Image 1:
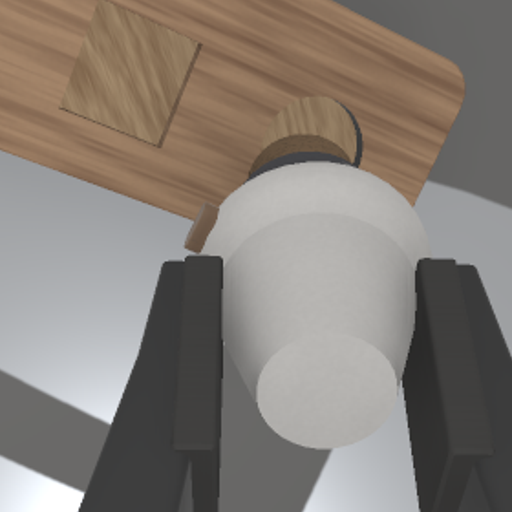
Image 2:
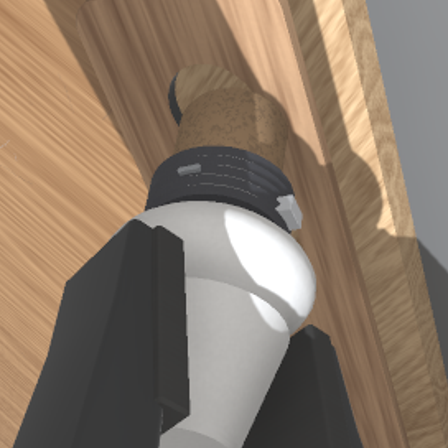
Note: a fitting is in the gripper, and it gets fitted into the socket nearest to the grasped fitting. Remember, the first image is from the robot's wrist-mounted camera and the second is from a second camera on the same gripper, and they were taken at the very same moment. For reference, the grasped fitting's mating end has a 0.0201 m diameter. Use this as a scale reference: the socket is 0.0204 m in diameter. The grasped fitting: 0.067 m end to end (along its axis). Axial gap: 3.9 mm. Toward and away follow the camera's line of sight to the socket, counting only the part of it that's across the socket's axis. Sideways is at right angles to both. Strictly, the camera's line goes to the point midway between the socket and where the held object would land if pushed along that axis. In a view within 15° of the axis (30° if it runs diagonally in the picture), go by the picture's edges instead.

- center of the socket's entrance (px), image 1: [312, 152]
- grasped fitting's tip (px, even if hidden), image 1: [301, 184]
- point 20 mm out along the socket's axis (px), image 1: [356, 176]
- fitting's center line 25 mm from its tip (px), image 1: [308, 244]
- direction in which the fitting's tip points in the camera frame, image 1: [0.03, -0.53, 0.85]
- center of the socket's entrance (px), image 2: [214, 111]
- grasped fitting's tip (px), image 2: [233, 127]
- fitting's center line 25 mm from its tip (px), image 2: [215, 231]
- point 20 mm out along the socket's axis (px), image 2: [164, 174]
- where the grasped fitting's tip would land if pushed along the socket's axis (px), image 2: [243, 115]
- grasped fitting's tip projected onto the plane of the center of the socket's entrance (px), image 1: [293, 180]

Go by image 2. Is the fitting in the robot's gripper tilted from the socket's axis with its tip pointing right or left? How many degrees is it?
19° left

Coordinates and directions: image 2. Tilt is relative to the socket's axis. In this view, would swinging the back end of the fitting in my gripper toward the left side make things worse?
No

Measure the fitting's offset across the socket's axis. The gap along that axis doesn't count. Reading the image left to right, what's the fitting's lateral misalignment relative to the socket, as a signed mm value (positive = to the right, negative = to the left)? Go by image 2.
+5 mm

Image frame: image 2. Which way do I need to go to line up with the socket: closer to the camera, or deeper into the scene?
Deeper into the scene.

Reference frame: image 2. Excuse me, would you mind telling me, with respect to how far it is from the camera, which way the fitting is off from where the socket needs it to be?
Too near the camera

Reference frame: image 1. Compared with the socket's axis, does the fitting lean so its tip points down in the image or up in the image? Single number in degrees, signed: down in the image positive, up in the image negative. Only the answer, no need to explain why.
-17
